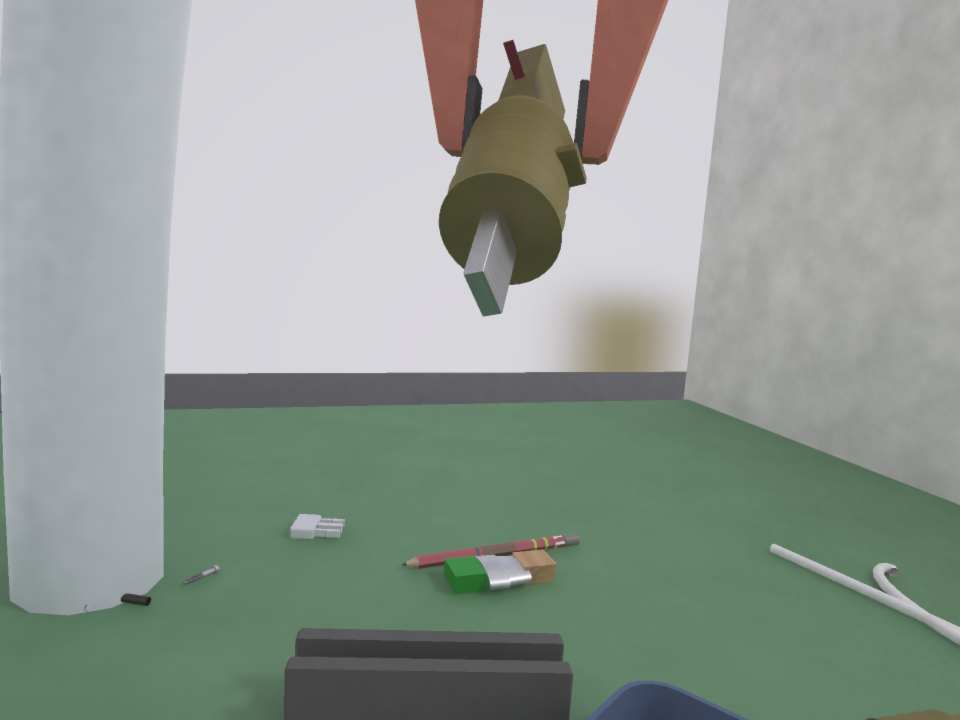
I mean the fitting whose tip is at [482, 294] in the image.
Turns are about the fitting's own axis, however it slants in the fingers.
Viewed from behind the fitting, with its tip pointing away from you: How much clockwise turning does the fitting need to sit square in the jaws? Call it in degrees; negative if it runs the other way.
-18
